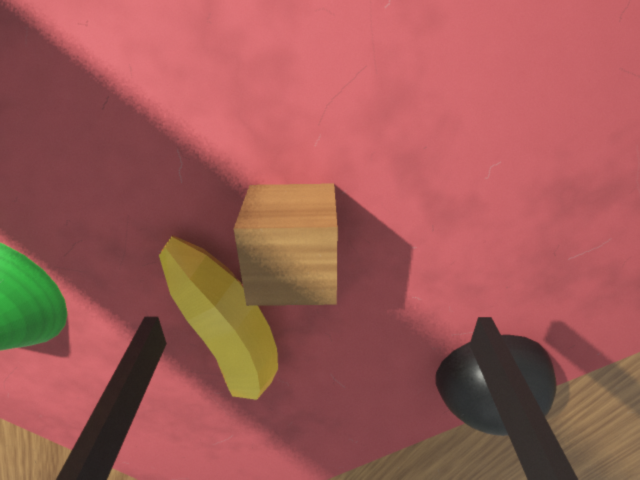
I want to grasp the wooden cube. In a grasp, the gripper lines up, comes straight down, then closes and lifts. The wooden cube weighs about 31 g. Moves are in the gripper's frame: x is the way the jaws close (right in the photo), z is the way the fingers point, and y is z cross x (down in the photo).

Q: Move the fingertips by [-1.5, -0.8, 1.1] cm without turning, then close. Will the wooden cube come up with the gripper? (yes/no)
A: no

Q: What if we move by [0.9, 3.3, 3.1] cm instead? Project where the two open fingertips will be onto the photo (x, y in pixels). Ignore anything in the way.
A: [221, 329] and [452, 329]

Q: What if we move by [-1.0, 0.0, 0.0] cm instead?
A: [134, 327] and [443, 328]
